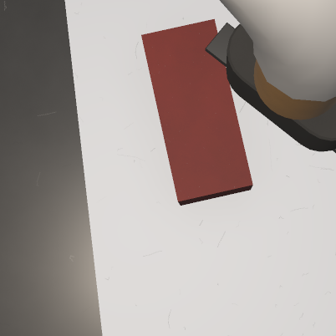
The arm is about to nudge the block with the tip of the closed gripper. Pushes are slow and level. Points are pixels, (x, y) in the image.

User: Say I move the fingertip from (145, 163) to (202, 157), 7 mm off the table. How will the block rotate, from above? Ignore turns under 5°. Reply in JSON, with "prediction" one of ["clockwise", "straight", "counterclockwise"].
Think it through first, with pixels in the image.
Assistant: In the image, it goes mostly right.
The center of mass is at (197, 114).
The push's line passes below the center of mass.
Pushing right, below the center of mass, turns it counterclockwise.
Answer: {"prediction": "counterclockwise"}
